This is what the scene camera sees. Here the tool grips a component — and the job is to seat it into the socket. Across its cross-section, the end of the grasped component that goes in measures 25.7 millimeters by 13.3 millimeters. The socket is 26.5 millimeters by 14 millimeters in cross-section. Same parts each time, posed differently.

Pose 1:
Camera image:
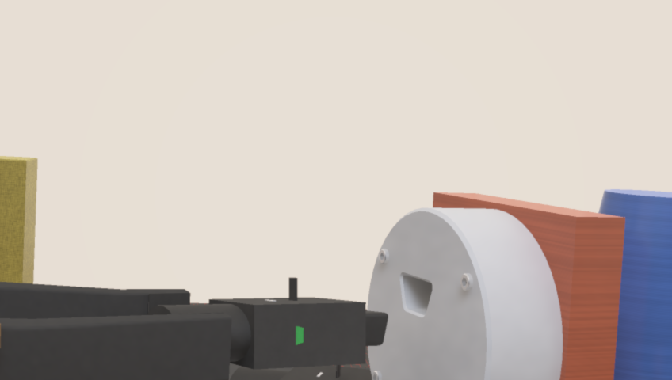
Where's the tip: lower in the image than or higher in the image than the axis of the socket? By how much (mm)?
12.6 mm lower
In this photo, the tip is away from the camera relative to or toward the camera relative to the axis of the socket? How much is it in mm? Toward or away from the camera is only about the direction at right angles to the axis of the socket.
5.9 mm toward
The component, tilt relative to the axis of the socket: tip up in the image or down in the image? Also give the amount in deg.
0°
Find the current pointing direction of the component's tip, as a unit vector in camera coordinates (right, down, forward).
[0.89, 0.03, 0.45]

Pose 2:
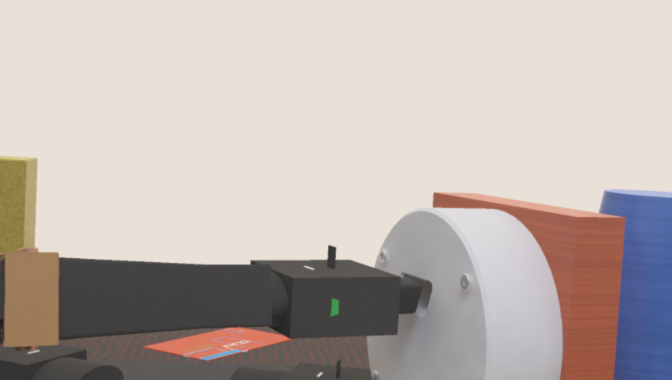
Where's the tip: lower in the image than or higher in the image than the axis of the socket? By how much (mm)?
0.3 mm higher
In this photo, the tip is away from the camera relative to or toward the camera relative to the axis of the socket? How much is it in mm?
0.1 mm away
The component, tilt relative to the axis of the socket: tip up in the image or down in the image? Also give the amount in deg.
0°
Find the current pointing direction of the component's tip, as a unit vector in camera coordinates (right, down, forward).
[0.91, 0.02, 0.41]

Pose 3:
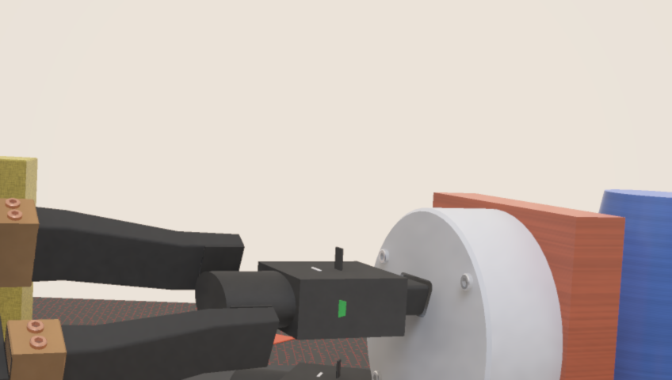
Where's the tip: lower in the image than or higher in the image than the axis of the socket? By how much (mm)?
0.3 mm lower
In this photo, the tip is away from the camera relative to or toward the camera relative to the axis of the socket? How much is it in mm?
0.0 mm
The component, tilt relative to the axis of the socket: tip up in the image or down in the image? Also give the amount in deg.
0°
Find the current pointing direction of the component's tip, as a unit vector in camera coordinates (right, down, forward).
[0.91, 0.02, 0.40]

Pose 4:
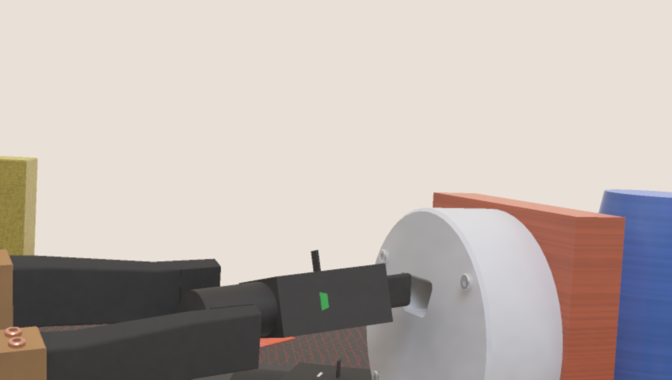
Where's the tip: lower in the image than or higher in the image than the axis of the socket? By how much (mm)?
2.3 mm higher
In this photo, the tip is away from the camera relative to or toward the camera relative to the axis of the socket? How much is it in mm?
0.5 mm toward
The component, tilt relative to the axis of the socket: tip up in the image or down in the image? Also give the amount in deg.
6° up
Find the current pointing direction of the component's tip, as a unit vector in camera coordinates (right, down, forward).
[0.92, -0.08, 0.39]

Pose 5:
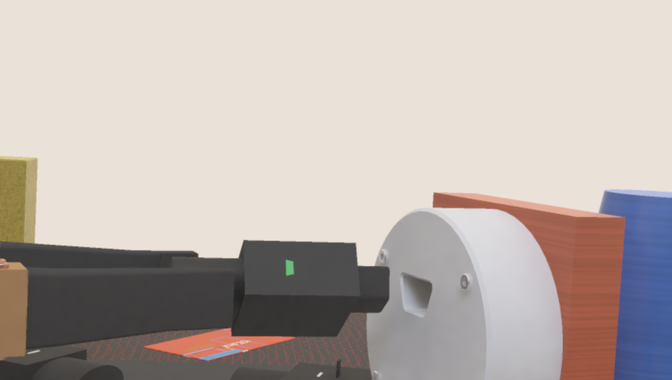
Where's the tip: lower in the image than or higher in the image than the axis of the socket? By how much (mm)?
1.6 mm higher
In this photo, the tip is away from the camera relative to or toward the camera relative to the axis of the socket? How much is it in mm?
6.2 mm away
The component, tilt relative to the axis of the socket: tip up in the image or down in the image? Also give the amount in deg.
2° down
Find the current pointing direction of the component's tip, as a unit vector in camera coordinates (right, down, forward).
[0.98, 0.03, 0.20]

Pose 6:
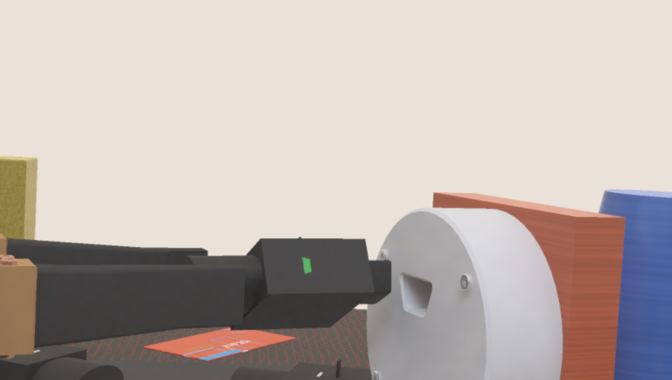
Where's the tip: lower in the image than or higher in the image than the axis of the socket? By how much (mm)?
5.0 mm higher
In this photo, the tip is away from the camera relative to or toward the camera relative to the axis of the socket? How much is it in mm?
14.9 mm away
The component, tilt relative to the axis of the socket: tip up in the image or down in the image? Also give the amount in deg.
0°
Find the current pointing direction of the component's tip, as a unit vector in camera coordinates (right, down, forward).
[0.91, 0.02, 0.41]

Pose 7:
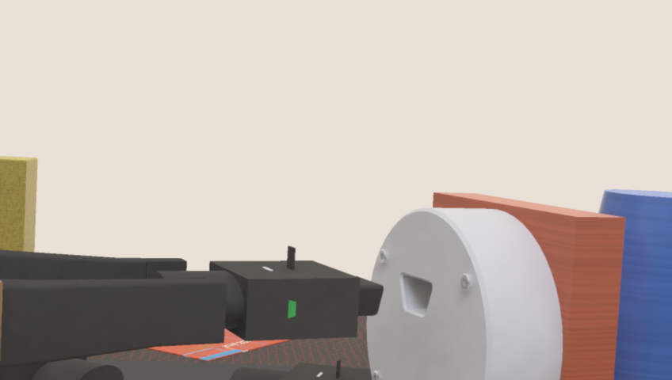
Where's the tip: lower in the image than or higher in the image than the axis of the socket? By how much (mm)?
0.0 mm
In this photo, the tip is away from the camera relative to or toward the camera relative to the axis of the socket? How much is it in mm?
0.0 mm
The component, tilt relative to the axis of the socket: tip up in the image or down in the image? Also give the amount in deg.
0°
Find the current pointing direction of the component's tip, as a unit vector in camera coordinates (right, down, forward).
[0.91, 0.02, 0.41]

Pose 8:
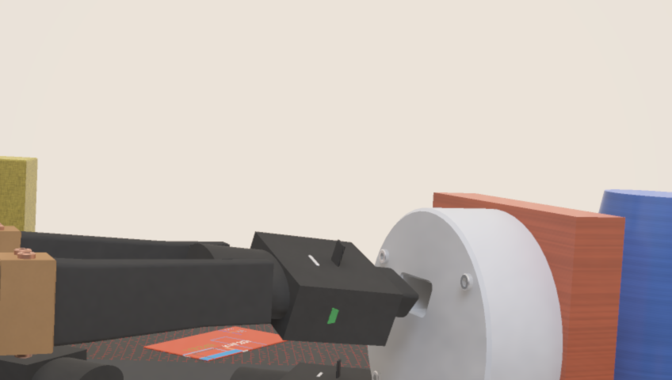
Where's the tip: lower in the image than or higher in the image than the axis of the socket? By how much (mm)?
0.2 mm higher
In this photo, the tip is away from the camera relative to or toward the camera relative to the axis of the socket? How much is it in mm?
0.0 mm
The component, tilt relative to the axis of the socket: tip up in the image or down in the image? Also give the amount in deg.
5° down
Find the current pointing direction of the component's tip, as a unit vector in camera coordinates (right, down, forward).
[0.86, 0.12, 0.49]
